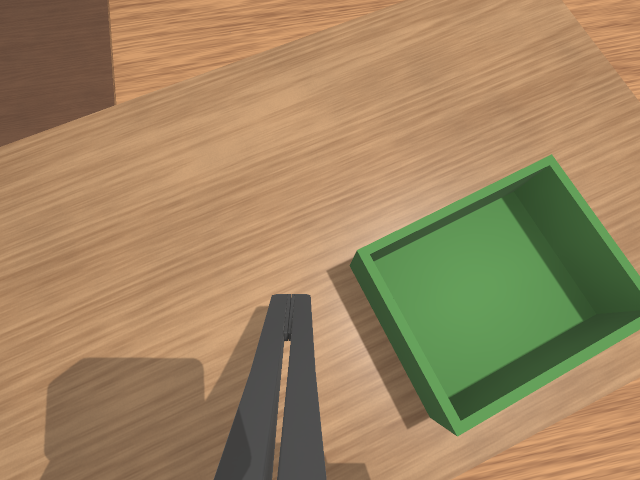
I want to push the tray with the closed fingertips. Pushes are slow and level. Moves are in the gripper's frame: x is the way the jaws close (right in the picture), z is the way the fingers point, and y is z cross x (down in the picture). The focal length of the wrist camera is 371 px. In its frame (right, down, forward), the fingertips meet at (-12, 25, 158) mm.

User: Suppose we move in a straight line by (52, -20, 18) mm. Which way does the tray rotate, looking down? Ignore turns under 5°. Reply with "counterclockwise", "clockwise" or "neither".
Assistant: clockwise

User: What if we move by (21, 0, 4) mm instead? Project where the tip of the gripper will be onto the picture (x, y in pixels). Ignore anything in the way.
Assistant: (339, 291)

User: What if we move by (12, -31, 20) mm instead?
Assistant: (318, 211)

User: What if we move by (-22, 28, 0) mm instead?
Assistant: (246, 346)
